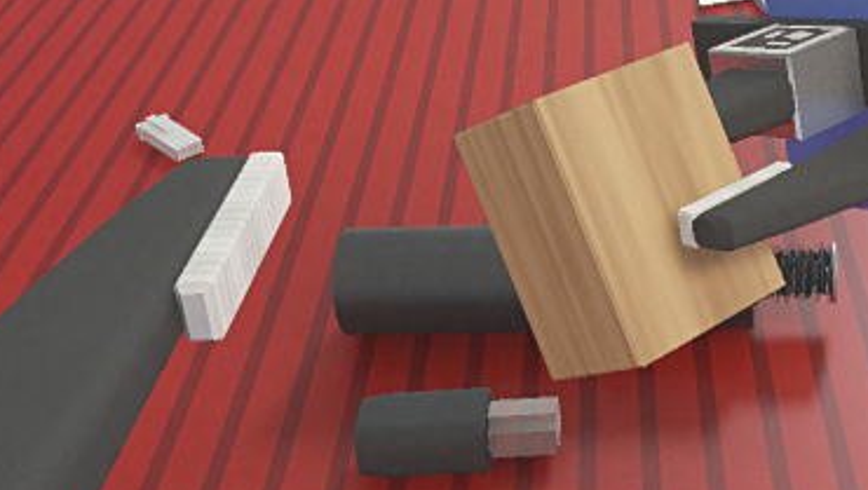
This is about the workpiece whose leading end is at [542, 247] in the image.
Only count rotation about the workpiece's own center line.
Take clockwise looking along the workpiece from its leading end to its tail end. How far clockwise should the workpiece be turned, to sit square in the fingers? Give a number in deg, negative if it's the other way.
18

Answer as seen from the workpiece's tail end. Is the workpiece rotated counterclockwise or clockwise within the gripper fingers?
clockwise

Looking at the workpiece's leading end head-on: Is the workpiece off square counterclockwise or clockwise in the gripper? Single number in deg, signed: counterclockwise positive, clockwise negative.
18
